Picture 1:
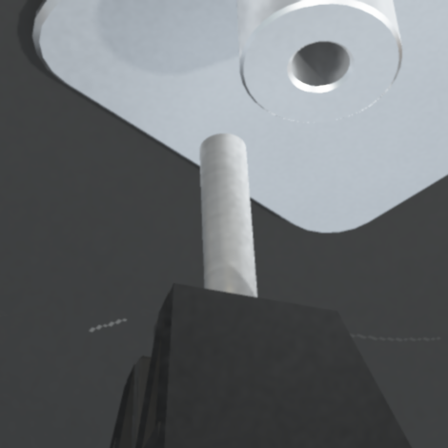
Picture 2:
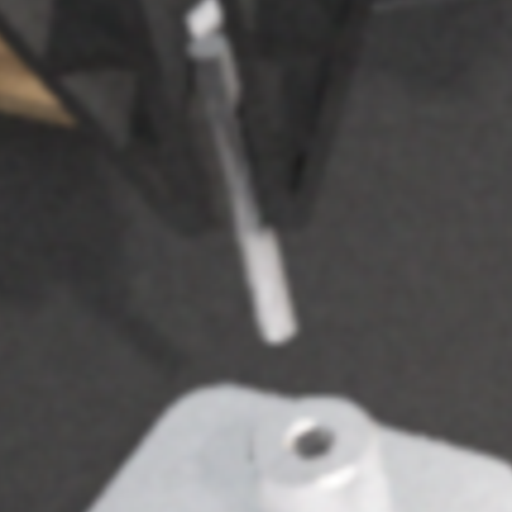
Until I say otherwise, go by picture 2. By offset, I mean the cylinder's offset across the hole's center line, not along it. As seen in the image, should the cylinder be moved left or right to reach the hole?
Right
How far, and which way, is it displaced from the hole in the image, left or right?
1 mm left
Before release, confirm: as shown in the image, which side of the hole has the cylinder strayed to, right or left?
Left
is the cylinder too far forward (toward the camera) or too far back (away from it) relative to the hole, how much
too far back, 11 mm
